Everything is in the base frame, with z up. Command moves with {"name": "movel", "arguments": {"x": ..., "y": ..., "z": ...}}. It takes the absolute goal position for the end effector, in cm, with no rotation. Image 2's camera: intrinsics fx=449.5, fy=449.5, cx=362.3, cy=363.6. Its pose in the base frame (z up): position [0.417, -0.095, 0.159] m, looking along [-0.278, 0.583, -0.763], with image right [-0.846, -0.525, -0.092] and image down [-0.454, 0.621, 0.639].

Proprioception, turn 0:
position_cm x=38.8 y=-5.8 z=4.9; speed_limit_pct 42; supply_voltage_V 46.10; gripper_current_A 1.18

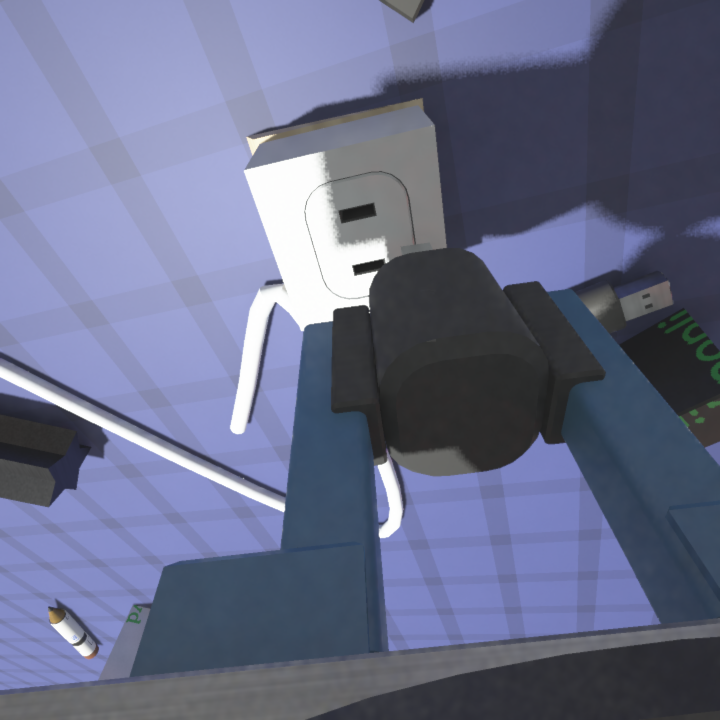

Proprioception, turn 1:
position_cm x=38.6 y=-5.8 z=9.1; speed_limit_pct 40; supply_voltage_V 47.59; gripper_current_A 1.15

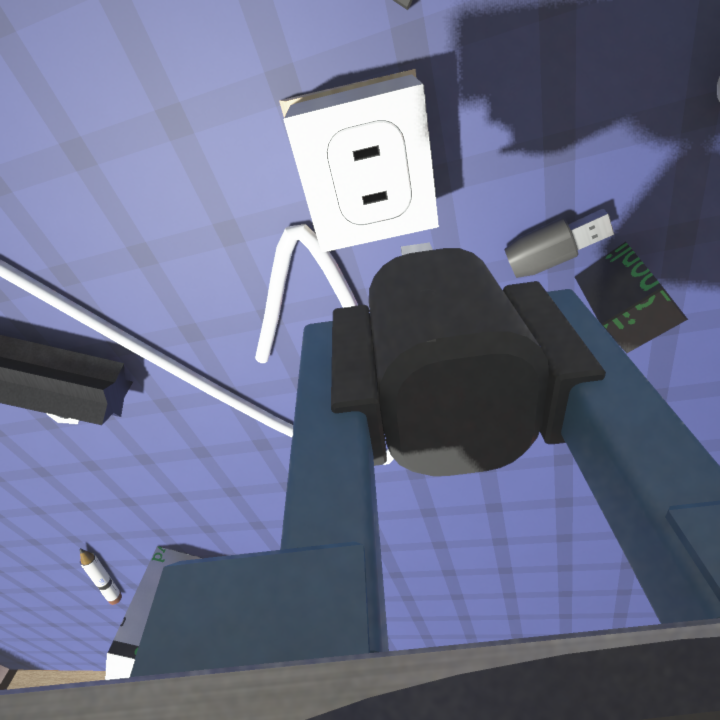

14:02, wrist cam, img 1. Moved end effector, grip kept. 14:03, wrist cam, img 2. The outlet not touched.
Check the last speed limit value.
40%
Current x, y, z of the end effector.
x=38.6 y=-5.8 z=9.1
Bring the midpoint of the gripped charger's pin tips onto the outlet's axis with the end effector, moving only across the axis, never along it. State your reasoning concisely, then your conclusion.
Now at x=38.6 y=-5.8 z=9.1
Move by x=1.2 y=-0.4 z=0.1
x: 38.6 + 1.2 = 39.8
y: -5.8 - 0.4 = -6.2
z: 9.1 + 0.1 = 9.2
=> {"name": "movel", "arguments": {"x": 39.8, "y": -6.2, "z": 9.2}}
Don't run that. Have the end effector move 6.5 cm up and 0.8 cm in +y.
{"name": "movel", "arguments": {"x": 38.6, "y": -5.0, "z": 15.6}}
